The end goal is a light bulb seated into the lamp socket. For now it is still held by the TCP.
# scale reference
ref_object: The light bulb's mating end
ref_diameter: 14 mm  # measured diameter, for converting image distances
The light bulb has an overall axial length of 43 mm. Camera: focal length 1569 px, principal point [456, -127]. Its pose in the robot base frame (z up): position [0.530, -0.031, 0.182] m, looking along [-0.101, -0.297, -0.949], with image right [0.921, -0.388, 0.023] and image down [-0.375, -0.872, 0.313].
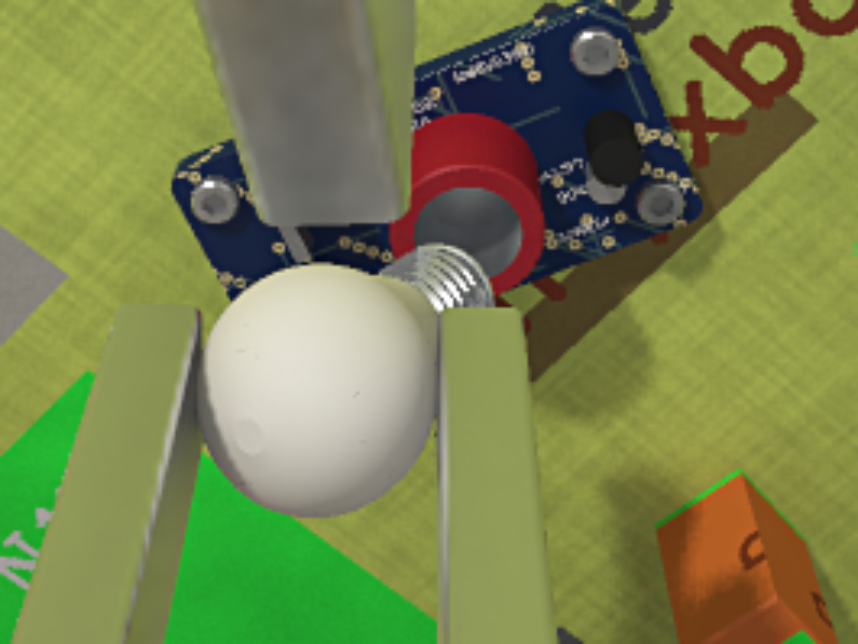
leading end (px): [446, 296]
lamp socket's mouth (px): [468, 235]
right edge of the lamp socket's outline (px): [522, 232]
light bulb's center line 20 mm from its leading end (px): [364, 354]
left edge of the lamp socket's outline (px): [413, 237]
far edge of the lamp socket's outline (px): [469, 282]
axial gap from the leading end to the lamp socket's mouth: 16.1 mm
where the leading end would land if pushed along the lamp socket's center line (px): [444, 227]

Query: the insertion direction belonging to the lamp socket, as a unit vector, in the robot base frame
[0.00, 0.00, -1.00]

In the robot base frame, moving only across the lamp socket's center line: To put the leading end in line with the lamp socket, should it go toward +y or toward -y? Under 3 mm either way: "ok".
ok

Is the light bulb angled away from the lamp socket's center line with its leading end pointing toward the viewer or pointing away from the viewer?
away

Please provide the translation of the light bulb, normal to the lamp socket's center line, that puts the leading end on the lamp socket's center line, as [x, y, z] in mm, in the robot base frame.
[2.4, -2.4, 0.0]

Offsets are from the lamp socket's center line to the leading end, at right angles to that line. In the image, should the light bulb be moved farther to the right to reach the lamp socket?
Yes

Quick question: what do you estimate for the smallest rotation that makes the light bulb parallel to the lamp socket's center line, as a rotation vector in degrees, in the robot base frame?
[22, 22, 0]

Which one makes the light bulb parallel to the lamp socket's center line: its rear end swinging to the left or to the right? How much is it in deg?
27.8° right

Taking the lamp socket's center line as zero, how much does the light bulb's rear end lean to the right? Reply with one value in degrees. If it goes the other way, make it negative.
-27.8
